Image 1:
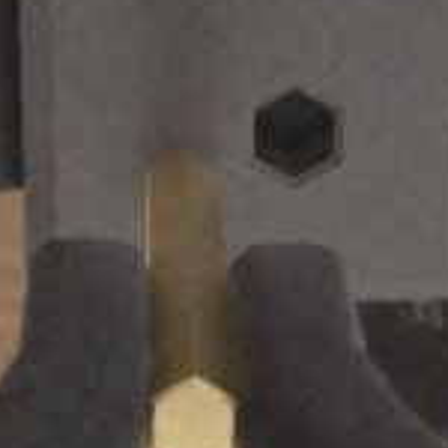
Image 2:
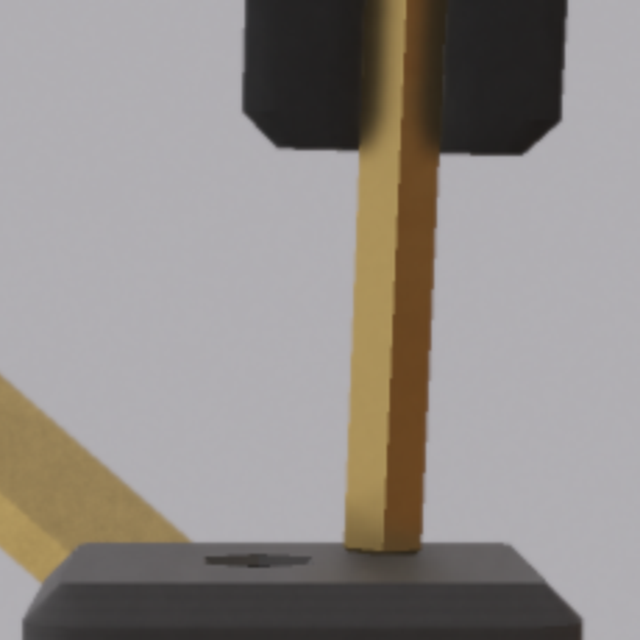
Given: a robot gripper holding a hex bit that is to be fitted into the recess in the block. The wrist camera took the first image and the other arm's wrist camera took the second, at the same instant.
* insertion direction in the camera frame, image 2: [0.00, 0.98, 0.18]
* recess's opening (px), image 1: (294, 135)
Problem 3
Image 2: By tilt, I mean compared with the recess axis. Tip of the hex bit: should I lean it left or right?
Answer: Right.
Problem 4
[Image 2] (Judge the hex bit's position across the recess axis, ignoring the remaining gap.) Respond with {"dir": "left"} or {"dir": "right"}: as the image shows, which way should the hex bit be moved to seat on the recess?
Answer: {"dir": "left"}
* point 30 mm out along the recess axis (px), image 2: (259, 40)
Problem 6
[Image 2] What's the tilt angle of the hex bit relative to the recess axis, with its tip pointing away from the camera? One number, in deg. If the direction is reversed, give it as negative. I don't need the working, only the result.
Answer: 1
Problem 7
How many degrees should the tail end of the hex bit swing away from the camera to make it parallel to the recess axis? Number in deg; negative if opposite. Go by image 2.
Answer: 1
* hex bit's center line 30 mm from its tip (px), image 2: (403, 40)
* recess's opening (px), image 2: (258, 560)
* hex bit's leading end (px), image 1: (181, 185)
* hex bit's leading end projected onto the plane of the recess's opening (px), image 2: (382, 554)
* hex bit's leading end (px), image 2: (382, 551)
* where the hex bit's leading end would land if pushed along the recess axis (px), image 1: (181, 184)
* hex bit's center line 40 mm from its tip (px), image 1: (191, 387)
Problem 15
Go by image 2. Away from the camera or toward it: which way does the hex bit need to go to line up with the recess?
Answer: toward
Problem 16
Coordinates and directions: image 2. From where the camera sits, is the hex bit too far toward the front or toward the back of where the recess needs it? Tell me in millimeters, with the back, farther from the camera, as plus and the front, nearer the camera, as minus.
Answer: +3.5 mm
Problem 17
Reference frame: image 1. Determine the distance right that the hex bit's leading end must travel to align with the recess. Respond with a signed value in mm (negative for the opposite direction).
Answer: 8.0
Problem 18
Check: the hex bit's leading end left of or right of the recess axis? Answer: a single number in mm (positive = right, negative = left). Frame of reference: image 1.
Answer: -8.0
